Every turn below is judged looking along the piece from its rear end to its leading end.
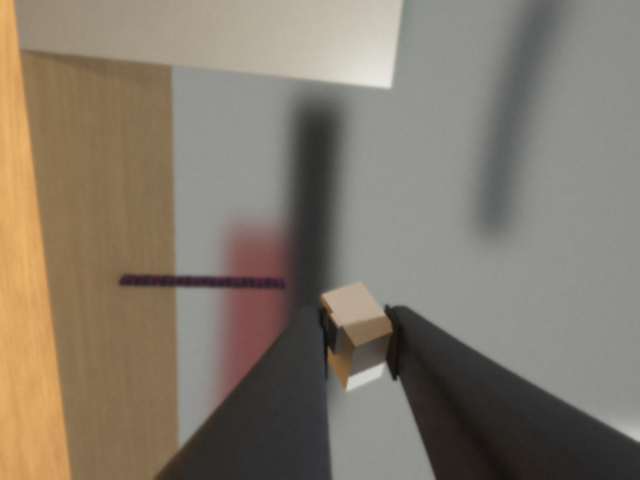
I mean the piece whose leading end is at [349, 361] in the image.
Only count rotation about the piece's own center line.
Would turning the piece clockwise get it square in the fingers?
Yes
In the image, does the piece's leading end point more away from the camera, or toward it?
Away
